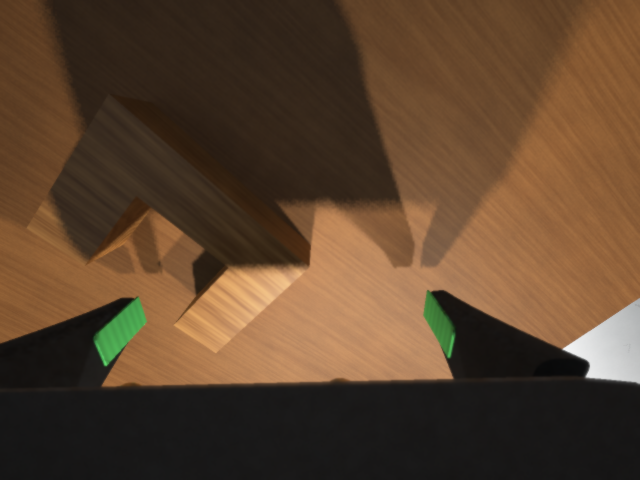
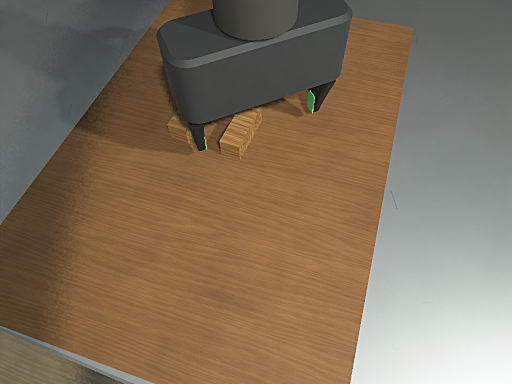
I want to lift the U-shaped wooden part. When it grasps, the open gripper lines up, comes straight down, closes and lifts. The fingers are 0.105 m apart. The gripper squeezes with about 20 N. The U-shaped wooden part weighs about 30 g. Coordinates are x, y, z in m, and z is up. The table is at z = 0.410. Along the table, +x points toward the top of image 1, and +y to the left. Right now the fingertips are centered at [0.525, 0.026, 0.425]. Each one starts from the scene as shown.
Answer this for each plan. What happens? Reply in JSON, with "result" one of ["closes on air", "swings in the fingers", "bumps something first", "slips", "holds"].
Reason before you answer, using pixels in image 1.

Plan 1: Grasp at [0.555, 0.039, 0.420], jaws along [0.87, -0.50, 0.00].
Open fingertips: [190, 331] and [316, 74]
Their height above the table: 0.010 m
Way in: clear.
The fingers overlap it by 0.009 m from their tips.
Width at the pads: 0.051 m
Once gripped, the pads press on it head-on.
Weight: about 30 g
Center of mass: [193, 230], 0.017 m horizontally from the middle of where it's gripped
The pads can hold that.
Answer: {"result": "holds"}

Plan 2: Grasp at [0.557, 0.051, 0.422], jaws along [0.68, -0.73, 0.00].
Open fingertips: [119, 311] and [318, 101]
Their height above the table: 0.012 m
Way in: clear.
The fingers overlap it by 0.006 m from their tips.
Width at the pads: 0.018 m
Once gripped, the pads press on it head-on.
Weight: about 30 g
Center of mass: [193, 230], 0.012 m horizontally from the middle of where it's gripped
The pads can hold that.
Answer: {"result": "holds"}
